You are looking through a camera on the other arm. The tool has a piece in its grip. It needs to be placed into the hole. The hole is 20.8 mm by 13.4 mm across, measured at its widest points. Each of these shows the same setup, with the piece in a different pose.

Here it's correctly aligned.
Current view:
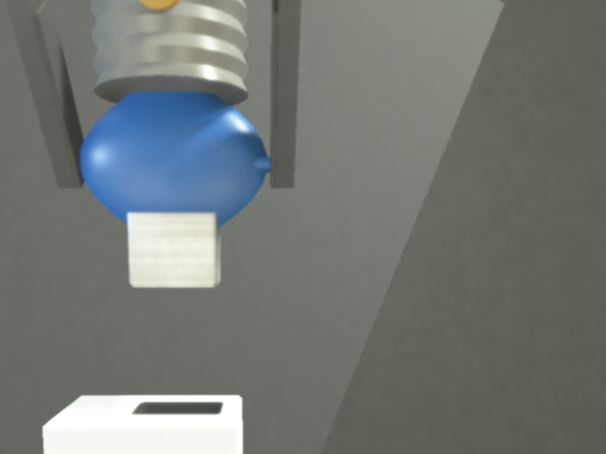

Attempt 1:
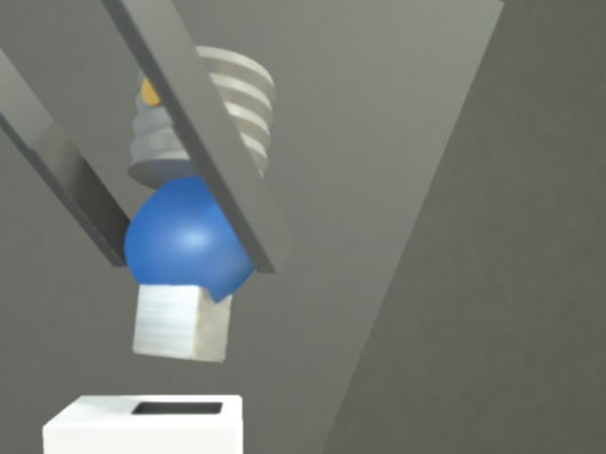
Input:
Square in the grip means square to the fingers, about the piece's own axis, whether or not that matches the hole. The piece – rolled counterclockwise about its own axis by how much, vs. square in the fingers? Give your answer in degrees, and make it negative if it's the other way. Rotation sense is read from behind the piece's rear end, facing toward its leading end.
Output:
2
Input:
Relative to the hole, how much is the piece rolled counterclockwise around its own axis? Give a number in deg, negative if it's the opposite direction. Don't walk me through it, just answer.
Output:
-35
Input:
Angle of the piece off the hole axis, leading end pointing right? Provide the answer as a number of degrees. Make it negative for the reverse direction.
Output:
-7
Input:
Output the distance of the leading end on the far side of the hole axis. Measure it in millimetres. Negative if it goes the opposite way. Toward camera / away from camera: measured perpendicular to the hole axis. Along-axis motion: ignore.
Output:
0.2
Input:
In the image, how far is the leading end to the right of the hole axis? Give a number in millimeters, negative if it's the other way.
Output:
0.0
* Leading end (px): x=177, y=357
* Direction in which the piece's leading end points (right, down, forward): [-0.10, 0.99, -0.04]

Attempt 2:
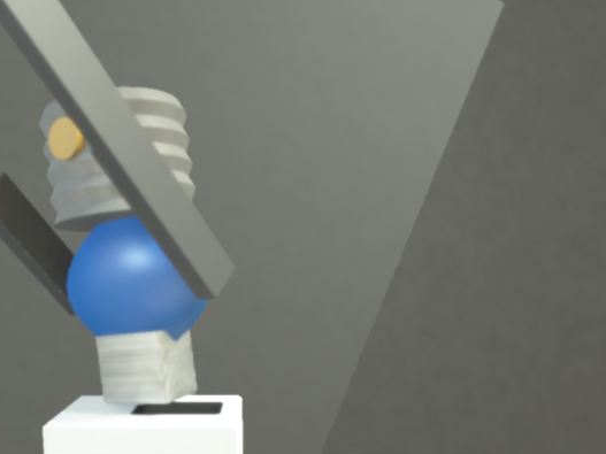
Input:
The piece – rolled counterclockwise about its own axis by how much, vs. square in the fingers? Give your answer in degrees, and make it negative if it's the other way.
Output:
9
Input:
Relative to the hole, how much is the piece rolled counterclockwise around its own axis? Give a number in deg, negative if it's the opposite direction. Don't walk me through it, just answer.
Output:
-29
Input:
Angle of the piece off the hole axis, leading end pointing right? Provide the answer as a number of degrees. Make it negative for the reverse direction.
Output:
6
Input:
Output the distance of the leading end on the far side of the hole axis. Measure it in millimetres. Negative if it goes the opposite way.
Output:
1.1
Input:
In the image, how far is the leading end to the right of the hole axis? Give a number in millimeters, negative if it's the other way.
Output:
-6.4
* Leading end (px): x=150, y=398
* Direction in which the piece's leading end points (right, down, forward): [0.12, 0.99, 0.07]

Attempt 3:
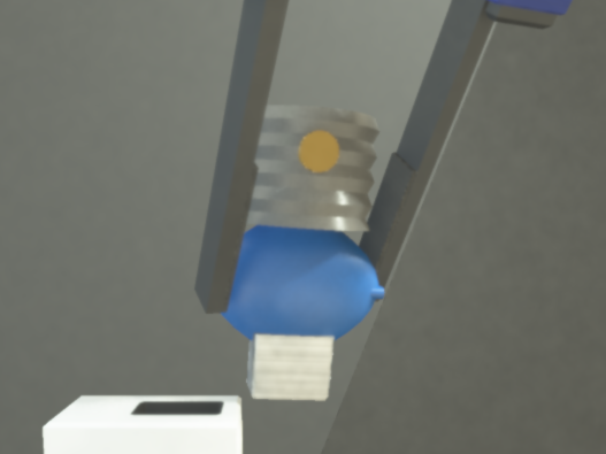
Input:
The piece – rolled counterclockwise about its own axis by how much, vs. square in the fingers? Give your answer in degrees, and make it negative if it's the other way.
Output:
-17
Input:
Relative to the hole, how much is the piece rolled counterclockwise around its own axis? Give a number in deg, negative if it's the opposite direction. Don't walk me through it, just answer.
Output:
7
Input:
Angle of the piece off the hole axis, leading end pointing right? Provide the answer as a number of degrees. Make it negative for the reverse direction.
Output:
-4
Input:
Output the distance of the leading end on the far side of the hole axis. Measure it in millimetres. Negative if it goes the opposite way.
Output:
9.9
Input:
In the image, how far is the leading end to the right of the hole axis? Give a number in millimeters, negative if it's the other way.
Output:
26.3
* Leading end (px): x=286, y=392
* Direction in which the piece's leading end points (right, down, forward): [-0.07, 0.97, 0.22]

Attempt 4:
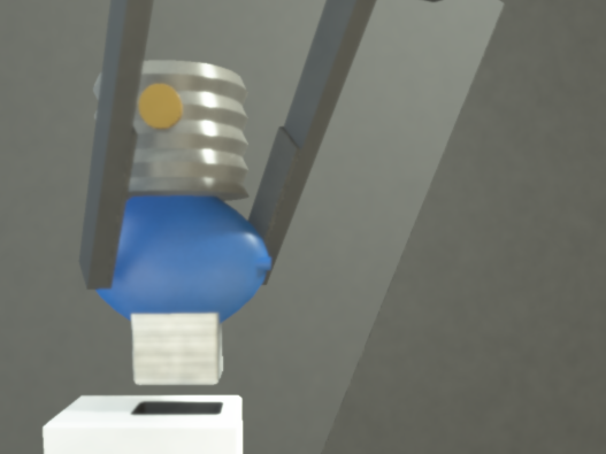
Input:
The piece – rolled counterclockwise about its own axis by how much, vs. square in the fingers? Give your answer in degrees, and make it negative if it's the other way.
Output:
-28
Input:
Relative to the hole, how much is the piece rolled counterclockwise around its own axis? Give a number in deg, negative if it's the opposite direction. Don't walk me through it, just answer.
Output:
0
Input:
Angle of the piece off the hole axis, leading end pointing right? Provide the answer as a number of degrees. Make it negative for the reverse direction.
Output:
0
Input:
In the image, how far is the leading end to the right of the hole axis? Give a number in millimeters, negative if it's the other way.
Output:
0.3
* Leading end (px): x=179, y=379
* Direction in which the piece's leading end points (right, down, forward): [0.01, 0.99, 0.14]

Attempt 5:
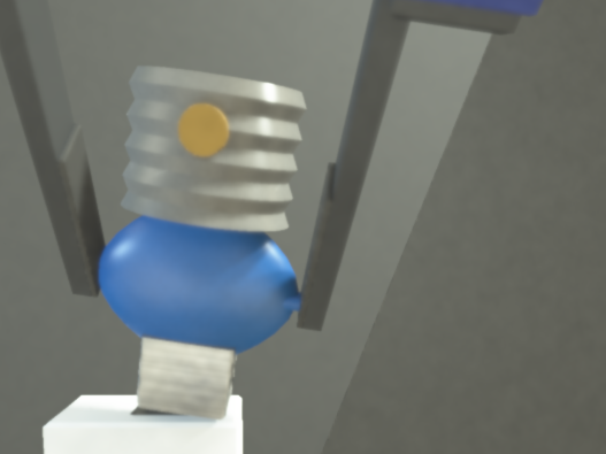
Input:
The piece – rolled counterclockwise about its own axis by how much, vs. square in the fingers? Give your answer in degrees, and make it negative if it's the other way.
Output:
0
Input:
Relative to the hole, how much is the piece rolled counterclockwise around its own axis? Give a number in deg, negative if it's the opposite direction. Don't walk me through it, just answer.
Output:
-2
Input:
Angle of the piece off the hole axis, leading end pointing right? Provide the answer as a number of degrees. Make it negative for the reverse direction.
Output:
-7
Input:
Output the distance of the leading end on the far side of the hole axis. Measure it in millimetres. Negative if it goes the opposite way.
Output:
-8.7
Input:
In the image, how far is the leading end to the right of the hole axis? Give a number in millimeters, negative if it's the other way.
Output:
1.4
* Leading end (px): x=184, y=402
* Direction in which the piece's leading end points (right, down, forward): [-0.14, 0.94, 0.32]

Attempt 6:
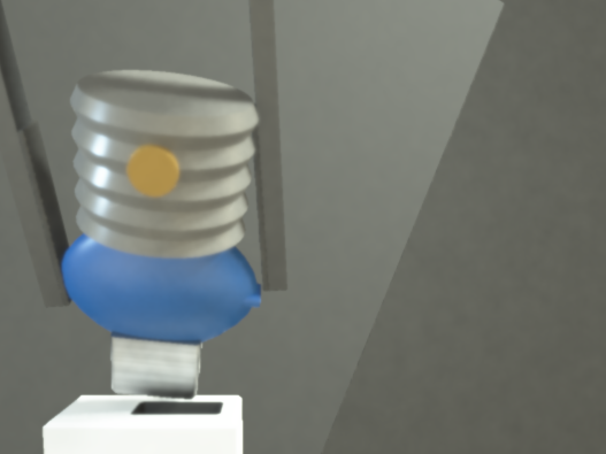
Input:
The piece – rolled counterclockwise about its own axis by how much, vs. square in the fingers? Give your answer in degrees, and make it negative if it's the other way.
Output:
-2
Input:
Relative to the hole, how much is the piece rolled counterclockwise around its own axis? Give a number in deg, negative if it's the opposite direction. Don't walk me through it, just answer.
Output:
2
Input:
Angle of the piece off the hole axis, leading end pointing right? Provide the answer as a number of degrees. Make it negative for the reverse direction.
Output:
-3
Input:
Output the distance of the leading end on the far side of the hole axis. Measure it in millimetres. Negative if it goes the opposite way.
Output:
3.9
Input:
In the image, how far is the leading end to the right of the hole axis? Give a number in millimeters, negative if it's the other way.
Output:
-5.0
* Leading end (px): x=157, y=381
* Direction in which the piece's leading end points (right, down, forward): [-0.13, 0.81, 0.57]

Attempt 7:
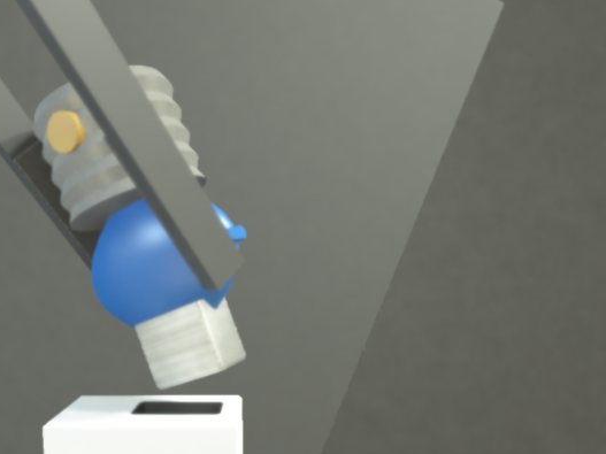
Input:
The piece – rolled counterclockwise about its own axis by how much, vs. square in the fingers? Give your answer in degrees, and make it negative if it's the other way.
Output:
21
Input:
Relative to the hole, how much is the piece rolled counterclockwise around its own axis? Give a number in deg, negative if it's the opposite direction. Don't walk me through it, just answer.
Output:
-27
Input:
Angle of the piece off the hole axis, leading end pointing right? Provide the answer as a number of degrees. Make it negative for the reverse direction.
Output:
19
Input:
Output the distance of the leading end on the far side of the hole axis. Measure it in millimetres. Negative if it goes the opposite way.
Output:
-1.2
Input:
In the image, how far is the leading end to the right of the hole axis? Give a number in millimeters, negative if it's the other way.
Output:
5.7
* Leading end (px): x=202, y=374
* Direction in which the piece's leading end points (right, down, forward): [0.34, 0.94, 0.05]
